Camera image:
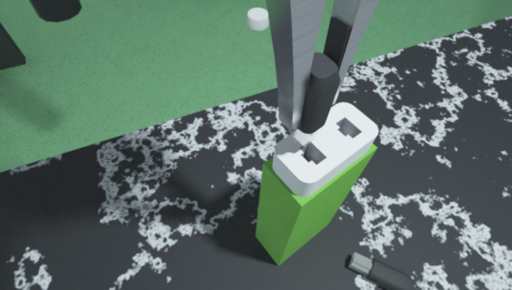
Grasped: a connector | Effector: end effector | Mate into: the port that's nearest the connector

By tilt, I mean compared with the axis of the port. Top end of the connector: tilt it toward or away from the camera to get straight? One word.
away

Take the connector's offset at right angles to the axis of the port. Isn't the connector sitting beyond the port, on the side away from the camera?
Yes

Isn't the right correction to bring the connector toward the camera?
Yes

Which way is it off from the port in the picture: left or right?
Left
